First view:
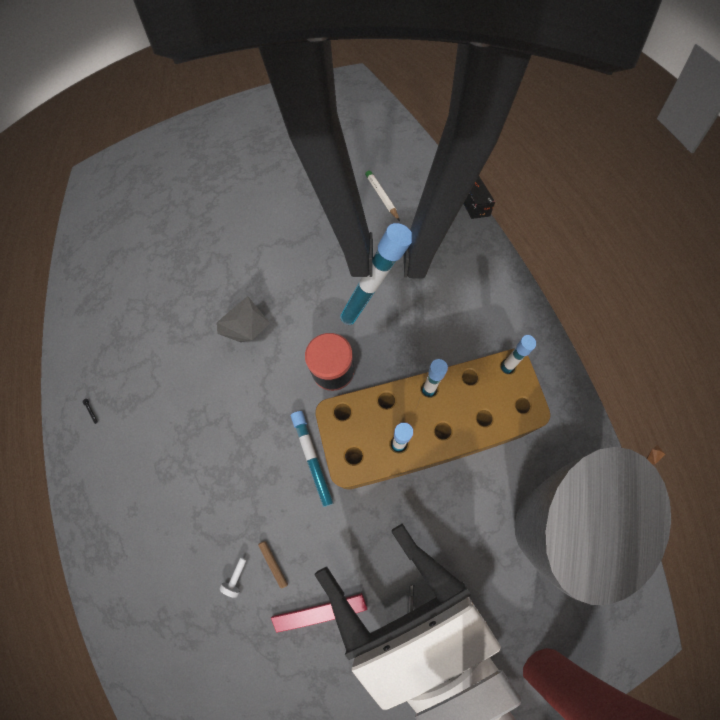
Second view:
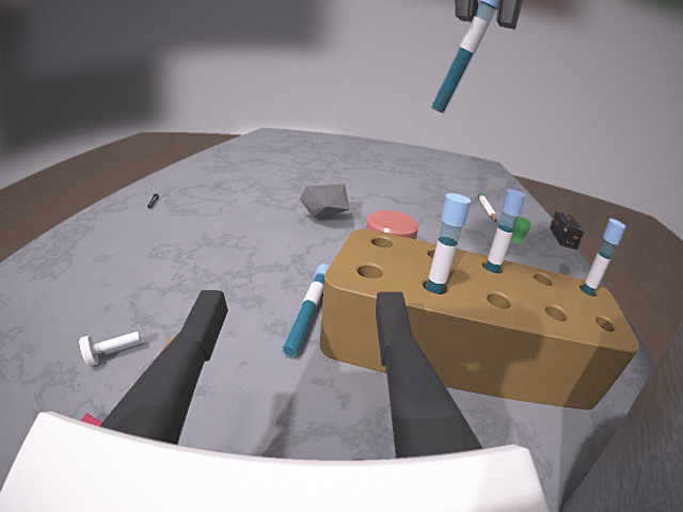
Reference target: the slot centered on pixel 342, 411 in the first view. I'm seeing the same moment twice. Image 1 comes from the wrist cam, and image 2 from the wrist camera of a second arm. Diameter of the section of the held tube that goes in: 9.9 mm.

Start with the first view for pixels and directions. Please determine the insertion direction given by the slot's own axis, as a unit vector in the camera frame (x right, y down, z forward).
[0.04, 0.36, 0.93]

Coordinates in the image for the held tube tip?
(347, 318)

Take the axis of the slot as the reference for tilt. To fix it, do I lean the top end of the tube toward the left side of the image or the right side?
Left side

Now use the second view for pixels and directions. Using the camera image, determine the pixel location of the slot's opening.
(382, 241)

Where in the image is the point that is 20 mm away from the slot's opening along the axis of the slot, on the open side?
(387, 212)

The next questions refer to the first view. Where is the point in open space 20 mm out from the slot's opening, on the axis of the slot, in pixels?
(340, 405)

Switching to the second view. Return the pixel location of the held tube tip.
(437, 109)

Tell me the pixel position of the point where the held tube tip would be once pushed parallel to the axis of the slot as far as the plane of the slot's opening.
(416, 226)

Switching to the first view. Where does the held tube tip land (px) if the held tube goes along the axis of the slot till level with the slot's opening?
(354, 365)

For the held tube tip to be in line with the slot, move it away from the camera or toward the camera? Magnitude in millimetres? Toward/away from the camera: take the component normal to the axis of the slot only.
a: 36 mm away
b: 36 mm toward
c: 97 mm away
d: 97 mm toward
b

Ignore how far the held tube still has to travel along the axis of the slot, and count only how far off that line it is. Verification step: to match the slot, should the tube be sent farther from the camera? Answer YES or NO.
NO

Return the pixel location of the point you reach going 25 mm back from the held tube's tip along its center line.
(358, 300)

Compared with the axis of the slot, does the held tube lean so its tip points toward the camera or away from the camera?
away

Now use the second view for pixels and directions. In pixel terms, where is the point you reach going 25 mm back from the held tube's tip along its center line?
(454, 76)

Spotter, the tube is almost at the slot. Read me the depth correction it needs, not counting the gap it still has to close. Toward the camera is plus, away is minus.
+34 mm

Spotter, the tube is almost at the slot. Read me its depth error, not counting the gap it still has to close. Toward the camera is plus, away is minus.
-34 mm
